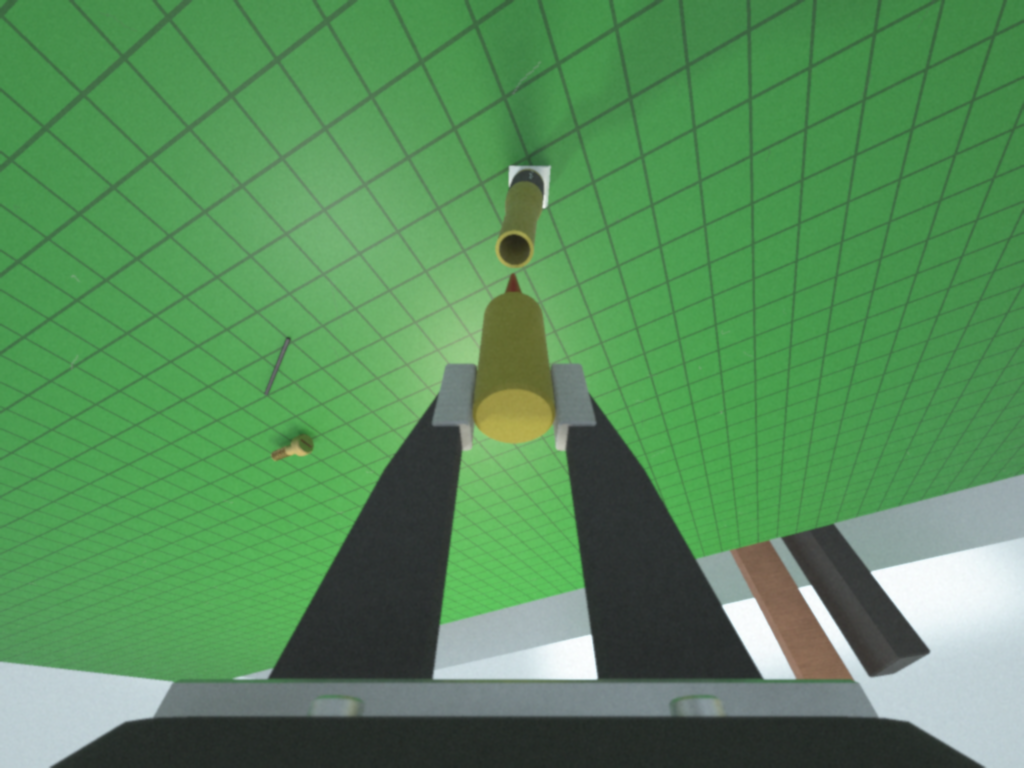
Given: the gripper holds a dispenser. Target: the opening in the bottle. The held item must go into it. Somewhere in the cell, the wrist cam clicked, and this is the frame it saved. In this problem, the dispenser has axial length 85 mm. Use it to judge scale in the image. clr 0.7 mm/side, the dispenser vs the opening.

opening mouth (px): [514, 250]
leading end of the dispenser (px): [513, 275]
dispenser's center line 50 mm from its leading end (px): [513, 339]
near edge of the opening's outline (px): [517, 234]
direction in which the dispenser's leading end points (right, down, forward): [0.00, -0.64, 0.77]
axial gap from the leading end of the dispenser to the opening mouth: 1 mm
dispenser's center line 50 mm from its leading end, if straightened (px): [499, 346]
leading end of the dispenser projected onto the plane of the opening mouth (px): [513, 274]
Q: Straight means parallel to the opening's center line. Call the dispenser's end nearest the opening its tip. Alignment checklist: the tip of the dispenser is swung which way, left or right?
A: left
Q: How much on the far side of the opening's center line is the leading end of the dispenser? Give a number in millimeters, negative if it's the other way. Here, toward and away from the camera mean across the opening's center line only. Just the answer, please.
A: 10
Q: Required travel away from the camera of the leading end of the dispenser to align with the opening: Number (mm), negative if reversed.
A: -10
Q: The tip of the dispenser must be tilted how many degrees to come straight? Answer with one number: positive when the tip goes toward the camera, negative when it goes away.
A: +4°
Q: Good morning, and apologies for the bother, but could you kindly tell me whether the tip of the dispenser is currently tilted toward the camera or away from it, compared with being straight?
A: Away
